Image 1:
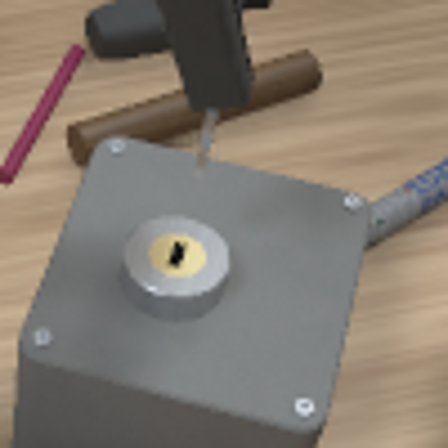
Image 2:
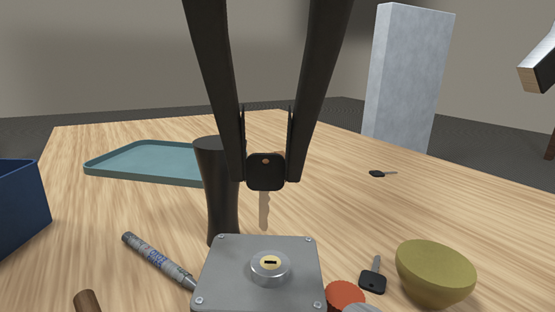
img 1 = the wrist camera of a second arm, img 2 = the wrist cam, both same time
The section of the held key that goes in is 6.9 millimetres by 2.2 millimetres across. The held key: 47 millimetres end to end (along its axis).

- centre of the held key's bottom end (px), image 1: (199, 173)
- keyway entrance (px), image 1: (177, 255)
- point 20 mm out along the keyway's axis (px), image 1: (189, 192)
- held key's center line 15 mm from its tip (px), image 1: (210, 120)
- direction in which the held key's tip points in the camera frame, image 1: [-0.02, 0.58, 0.81]
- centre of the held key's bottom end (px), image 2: (264, 230)
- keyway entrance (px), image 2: (270, 262)
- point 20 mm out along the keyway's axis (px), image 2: (271, 234)
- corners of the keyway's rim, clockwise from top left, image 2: (264, 260), (276, 260), (276, 264), (264, 263)
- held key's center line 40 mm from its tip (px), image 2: (265, 166)
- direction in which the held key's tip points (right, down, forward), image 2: [-0.03, 0.94, 0.33]
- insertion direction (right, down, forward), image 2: [-0.03, 0.94, 0.33]
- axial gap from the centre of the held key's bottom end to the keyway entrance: 0.0222 m
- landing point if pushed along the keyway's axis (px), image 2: (264, 261)
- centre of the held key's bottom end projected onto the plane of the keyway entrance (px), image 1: (185, 243)

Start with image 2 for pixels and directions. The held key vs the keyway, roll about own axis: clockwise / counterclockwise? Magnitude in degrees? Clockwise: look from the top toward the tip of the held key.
Hard to tell from this view: somewhere between 12.0 degrees clockwise and 19.0 degrees counterclockwise. A closer look or another angle would help.

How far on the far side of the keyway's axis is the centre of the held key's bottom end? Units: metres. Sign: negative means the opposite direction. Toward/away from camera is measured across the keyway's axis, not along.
0.0010

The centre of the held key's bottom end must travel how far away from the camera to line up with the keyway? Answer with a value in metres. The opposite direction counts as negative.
-0.0010
